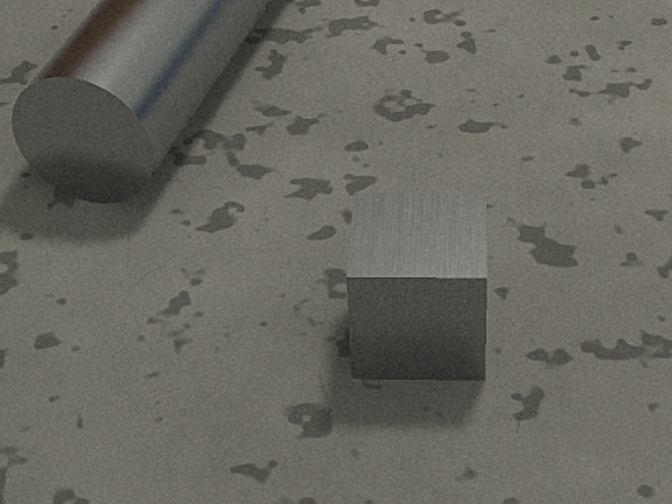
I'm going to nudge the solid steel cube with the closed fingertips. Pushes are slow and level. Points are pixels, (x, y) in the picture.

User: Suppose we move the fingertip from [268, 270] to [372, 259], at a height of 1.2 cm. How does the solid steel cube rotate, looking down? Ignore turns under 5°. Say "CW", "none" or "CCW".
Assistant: CW
